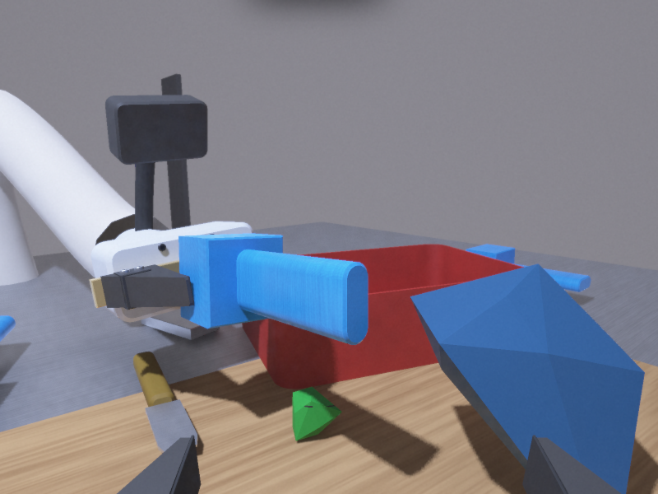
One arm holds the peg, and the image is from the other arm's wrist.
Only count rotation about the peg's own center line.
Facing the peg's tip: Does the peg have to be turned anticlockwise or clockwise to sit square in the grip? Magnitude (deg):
Anticlockwise, 9 deg
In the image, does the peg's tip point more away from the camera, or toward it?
Toward
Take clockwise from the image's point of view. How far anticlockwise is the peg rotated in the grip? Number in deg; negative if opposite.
-9
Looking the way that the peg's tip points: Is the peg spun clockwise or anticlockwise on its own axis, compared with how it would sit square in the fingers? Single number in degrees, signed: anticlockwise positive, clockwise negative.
9
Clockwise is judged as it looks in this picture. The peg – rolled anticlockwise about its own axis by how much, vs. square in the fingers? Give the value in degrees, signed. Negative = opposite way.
-9
